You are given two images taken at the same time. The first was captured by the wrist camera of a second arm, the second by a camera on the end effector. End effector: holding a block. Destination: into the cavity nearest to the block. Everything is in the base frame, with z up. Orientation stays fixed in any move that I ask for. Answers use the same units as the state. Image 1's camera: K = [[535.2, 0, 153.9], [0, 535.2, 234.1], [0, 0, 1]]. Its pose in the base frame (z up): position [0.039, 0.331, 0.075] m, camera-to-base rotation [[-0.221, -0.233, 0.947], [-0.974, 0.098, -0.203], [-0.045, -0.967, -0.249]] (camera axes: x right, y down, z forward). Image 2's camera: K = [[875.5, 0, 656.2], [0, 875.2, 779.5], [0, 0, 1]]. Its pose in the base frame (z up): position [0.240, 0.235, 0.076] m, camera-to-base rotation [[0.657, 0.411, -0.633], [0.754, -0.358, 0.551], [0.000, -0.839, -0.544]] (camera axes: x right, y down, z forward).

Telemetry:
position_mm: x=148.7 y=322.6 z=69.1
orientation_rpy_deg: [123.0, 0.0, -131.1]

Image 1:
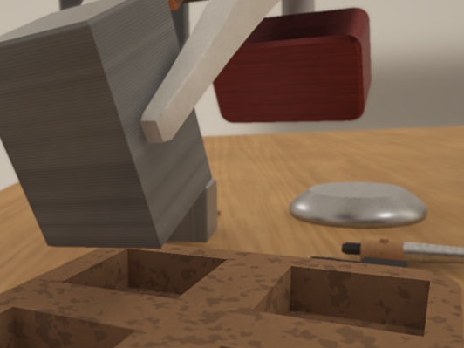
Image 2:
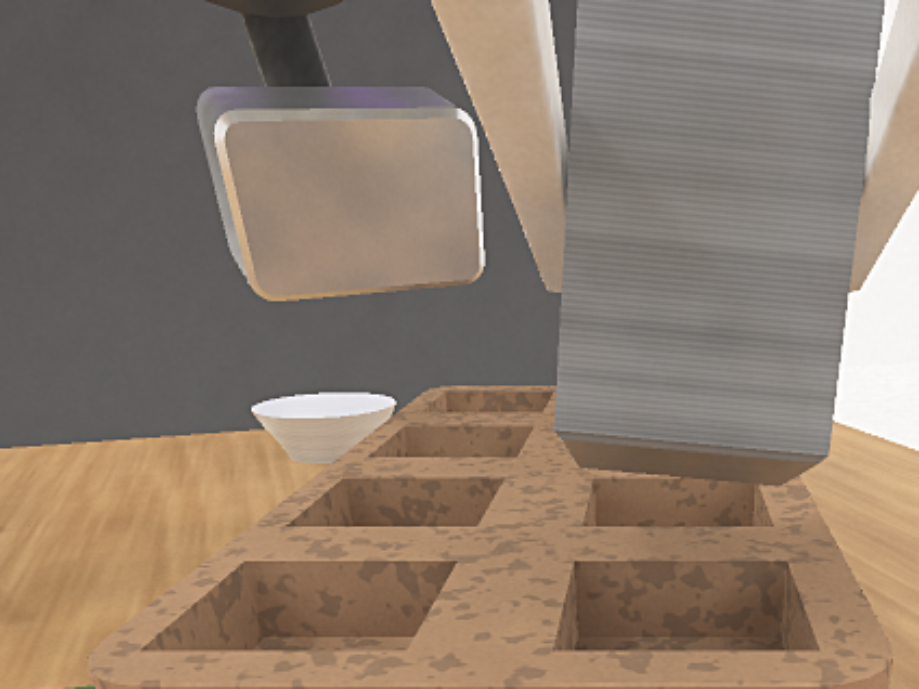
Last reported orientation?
[123.0, 0.0, -131.1]

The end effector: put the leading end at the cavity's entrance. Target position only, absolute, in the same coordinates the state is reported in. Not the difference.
x=152.6 y=319.0 z=53.8
